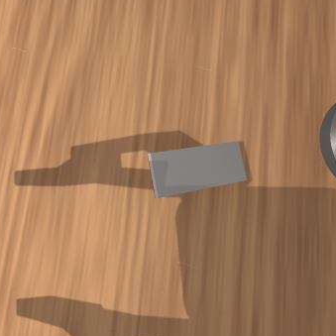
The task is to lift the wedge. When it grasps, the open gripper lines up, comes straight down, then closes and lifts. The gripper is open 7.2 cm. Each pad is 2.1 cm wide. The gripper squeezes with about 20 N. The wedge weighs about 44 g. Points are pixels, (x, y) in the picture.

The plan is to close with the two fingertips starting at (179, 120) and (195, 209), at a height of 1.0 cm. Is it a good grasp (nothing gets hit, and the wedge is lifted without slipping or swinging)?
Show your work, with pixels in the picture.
Way in: clear.
The fingers overlap it by 1.6 cm from their tips.
Width at the pads: 3.2 cm
Once gripped, the pads press on it head-on.
Weight: about 44 g
Center of mass: (185, 170), 0.3 cm horizontally from the middle of where it's gripped
The pads can hold that.
Answer: Yes.
